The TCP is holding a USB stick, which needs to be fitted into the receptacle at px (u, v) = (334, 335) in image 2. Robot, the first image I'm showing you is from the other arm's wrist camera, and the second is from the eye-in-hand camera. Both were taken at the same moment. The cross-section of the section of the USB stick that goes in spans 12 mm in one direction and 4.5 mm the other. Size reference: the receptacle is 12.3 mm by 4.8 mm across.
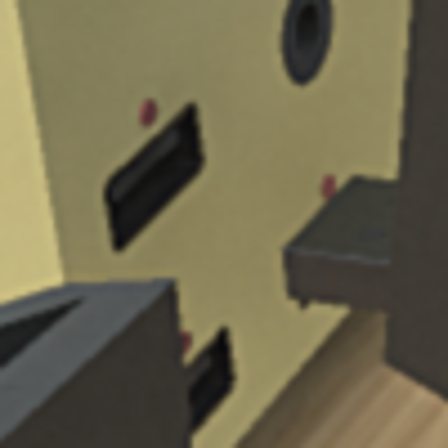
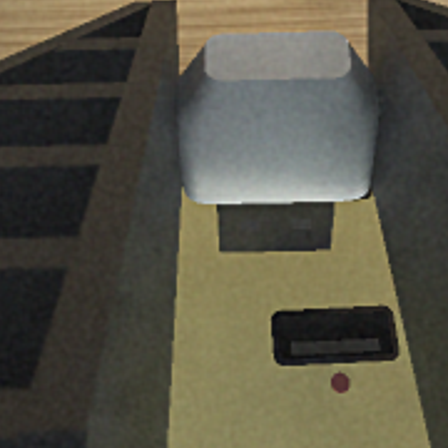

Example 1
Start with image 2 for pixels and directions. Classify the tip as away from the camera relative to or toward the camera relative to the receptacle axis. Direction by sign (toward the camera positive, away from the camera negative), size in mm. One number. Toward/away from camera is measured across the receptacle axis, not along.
-6
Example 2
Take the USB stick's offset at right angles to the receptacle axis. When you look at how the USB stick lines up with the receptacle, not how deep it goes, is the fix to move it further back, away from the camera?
No
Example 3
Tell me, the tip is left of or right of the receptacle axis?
Left
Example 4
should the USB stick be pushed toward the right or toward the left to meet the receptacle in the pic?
toward the right
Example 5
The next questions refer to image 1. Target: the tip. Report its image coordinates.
(319, 235)
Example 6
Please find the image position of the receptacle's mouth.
(155, 175)
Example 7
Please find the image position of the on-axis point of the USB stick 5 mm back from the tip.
(380, 243)
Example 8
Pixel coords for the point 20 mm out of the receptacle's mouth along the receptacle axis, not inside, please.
(408, 209)
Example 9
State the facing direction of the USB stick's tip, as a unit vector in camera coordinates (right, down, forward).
[-0.96, -0.10, 0.25]
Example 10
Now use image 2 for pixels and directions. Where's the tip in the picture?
(274, 233)
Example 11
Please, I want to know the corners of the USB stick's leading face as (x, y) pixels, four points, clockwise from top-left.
(218, 216), (327, 213), (331, 251), (219, 254)
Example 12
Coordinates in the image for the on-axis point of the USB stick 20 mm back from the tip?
(276, 123)
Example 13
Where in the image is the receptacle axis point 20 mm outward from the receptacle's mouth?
(344, 239)
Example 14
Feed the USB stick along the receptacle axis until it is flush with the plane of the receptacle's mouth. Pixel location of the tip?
(273, 275)
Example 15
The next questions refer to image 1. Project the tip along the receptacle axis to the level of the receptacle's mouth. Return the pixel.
(208, 220)
